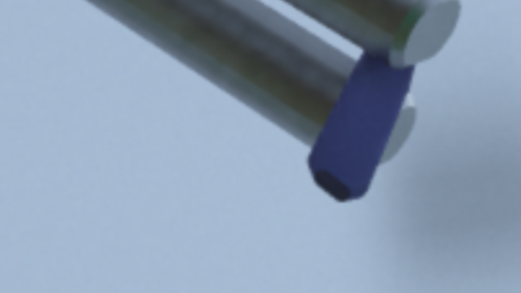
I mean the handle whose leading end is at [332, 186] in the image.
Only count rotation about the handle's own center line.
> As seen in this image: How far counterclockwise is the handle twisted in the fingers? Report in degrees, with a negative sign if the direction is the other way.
-17
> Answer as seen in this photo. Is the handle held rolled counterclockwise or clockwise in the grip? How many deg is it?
clockwise, 17°
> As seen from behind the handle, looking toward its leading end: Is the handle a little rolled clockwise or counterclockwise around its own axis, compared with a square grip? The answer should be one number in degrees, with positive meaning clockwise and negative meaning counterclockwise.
-17
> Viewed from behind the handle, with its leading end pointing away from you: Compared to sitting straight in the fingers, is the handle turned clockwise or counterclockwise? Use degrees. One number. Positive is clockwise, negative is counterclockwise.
-17
